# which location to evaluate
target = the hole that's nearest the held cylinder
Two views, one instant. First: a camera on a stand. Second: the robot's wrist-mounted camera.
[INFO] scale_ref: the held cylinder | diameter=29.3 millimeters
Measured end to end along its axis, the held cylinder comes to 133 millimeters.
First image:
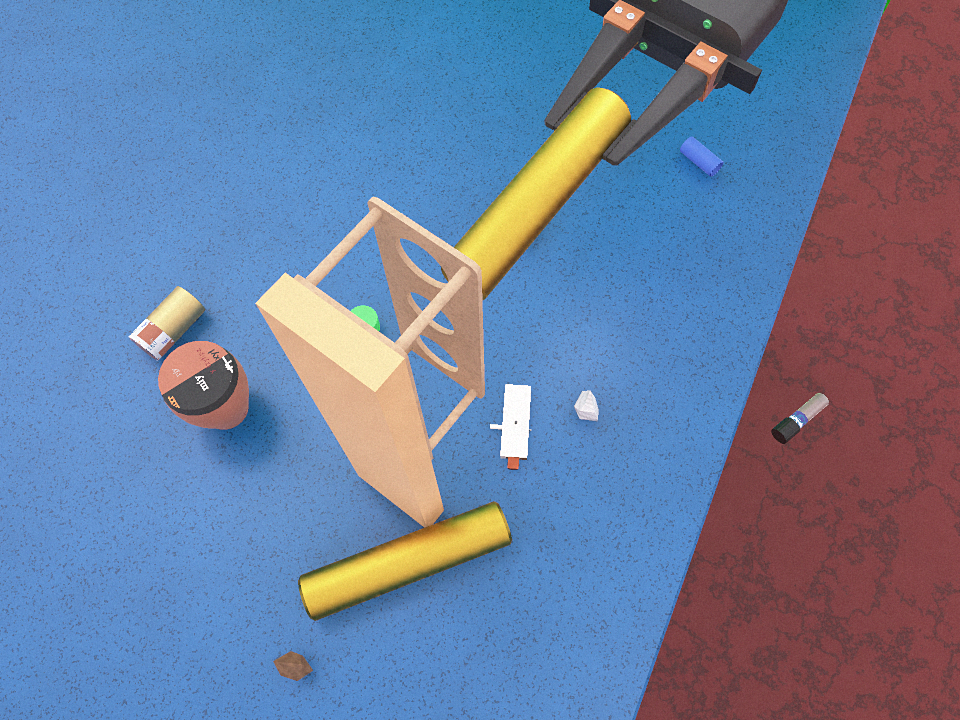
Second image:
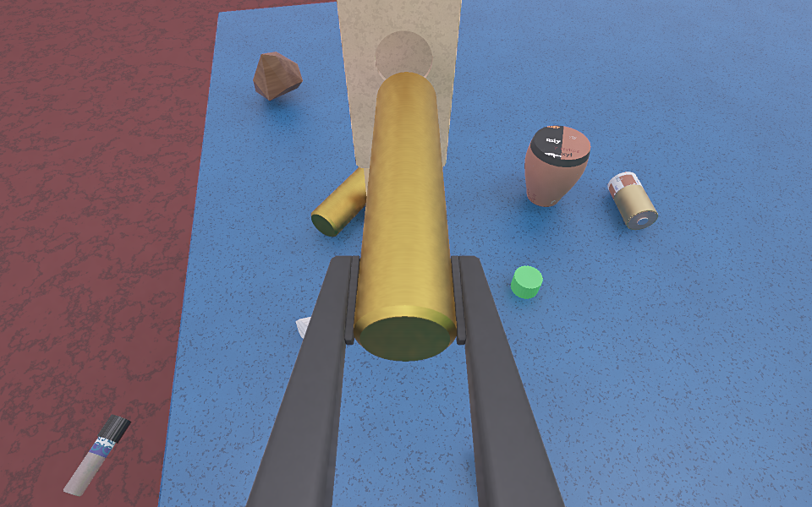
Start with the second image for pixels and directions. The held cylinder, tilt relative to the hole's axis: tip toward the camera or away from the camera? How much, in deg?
3 degrees away
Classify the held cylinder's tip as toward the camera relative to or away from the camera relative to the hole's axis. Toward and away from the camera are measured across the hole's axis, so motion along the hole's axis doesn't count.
away
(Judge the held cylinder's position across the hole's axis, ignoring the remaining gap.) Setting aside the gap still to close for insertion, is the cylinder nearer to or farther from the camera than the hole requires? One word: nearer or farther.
farther
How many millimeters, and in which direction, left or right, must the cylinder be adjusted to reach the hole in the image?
1.5 mm, left
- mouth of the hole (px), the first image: (434, 309)
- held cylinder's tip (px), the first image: (460, 283)
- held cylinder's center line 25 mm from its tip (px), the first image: (490, 248)
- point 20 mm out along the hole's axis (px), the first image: (459, 280)
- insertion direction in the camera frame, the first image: [-0.61, 0.73, -0.30]
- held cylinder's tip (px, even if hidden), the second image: (406, 99)
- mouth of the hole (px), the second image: (403, 60)
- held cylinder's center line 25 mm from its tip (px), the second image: (406, 127)
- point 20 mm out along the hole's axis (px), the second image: (403, 81)
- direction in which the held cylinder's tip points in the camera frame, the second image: [0.01, -0.75, 0.66]
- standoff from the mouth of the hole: 22.4 mm
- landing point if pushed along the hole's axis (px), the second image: (406, 75)
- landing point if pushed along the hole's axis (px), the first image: (432, 315)
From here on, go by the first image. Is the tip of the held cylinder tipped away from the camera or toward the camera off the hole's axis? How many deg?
3 degrees away
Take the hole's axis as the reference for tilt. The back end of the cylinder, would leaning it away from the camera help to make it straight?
Yes
